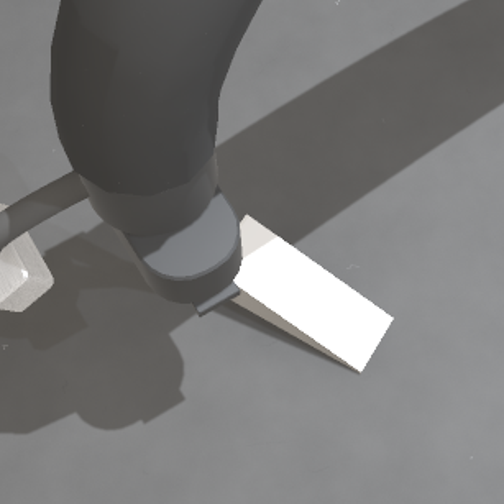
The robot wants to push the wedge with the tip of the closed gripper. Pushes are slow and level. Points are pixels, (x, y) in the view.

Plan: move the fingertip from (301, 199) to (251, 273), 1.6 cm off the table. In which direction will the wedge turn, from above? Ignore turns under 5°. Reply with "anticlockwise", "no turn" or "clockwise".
anticlockwise

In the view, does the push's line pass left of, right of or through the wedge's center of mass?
Left of it

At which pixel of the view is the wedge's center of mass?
(282, 285)

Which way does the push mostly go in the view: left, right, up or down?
down
